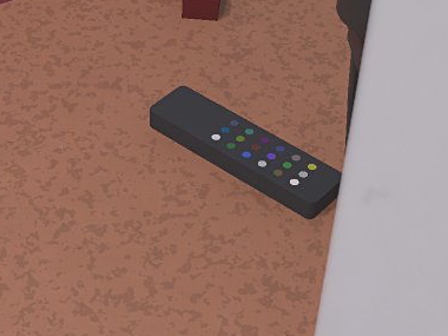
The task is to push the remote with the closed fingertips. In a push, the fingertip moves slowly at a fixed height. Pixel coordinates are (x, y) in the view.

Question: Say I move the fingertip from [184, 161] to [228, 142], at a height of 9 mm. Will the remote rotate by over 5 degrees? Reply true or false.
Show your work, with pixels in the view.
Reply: In the view, it goes mostly right.
The center of mass is at [243, 149].
The push's line passes above the center of mass.
Pushing right, above the center of mass, turns it clockwise.
Answer: true
